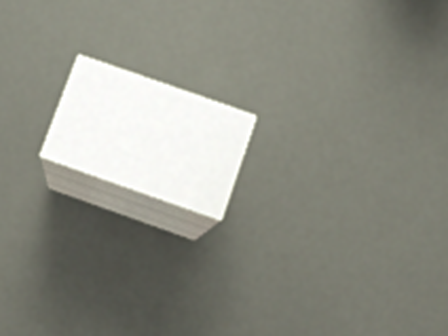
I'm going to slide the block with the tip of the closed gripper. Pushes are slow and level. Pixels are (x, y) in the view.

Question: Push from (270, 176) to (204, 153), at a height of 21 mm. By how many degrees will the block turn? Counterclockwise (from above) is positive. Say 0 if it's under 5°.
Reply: 21
